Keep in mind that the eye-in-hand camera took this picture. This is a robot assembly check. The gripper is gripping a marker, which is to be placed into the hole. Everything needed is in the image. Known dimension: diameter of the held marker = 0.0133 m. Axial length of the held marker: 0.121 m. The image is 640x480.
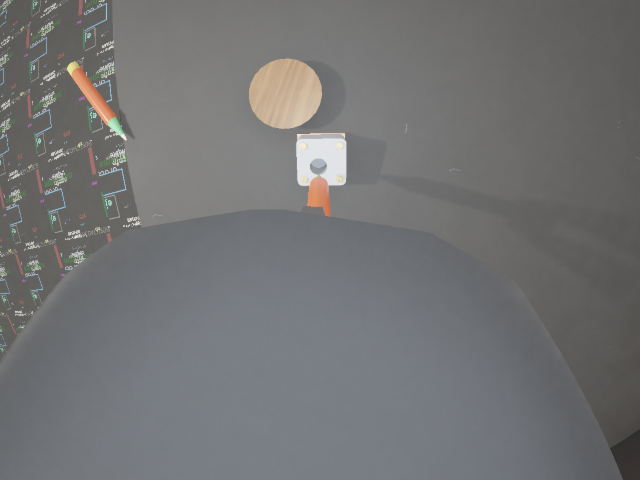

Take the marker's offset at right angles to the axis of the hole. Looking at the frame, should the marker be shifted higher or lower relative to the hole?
Higher
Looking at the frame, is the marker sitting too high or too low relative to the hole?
Too low
